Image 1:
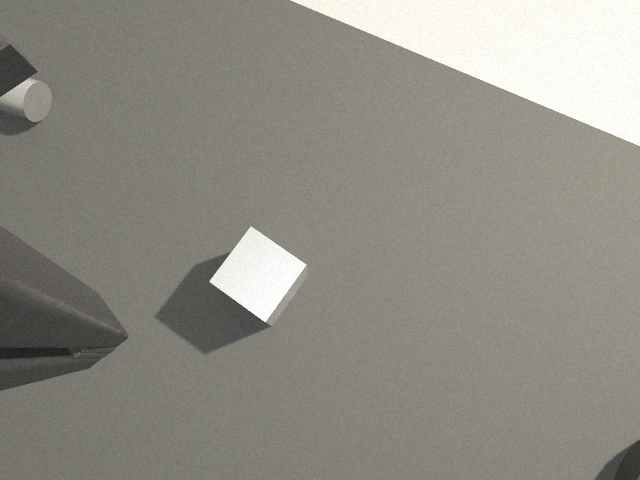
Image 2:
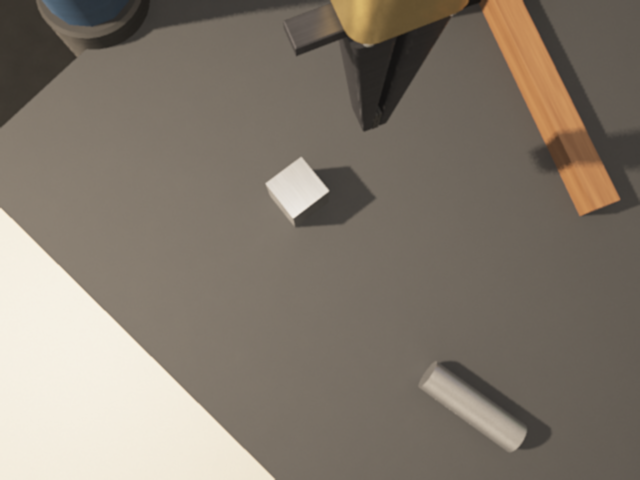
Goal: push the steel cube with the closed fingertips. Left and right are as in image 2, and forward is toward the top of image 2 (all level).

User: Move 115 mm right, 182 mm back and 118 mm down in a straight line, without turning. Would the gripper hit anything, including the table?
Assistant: Yes.
